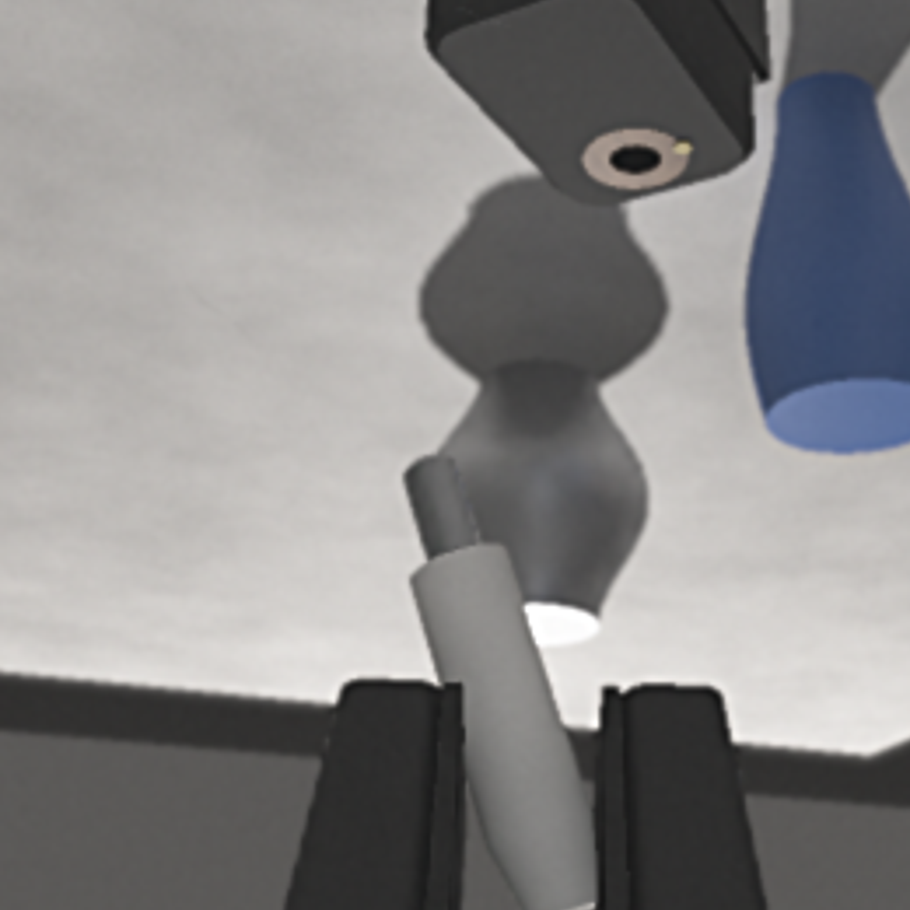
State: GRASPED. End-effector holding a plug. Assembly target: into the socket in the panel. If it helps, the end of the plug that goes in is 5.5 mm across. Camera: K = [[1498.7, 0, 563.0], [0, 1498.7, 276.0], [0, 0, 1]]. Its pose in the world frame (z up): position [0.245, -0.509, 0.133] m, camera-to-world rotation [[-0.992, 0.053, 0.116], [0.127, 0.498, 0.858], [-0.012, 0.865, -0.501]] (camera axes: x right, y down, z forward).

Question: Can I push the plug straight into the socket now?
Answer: Not yet. Swing the plug's back end 19.0° left, pivoting on its tip. Move the plug 2.11 cm right and 0.47 cm to the far side. Then push it straight in.

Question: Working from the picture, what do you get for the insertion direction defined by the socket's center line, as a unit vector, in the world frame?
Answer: [0.00, 0.00, -1.00]

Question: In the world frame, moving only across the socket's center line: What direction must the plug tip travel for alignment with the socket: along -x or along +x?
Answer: -x

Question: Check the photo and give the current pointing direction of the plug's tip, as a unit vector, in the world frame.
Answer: [0.32, -0.06, -0.95]

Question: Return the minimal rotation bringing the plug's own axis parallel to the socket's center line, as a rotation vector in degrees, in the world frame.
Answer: [3, 19, 0]

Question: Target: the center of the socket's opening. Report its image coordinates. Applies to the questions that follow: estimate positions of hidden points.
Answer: (635, 159)

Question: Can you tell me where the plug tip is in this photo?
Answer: (426, 462)

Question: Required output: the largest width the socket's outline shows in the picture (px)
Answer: 53 px

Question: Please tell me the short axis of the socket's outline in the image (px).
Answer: 30 px

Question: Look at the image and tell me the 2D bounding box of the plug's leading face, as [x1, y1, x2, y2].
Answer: [407, 453, 445, 472]

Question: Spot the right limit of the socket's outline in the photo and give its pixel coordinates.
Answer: (661, 159)

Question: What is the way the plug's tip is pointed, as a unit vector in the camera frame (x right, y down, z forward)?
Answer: [-0.31, -0.83, 0.46]

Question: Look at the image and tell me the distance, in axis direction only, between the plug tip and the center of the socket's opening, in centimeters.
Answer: 3.96 cm

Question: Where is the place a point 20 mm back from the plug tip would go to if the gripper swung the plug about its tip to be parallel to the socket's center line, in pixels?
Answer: (413, 667)

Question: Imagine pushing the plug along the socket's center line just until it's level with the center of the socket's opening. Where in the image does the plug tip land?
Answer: (447, 130)

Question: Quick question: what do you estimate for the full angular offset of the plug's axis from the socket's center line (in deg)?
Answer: 19.0°
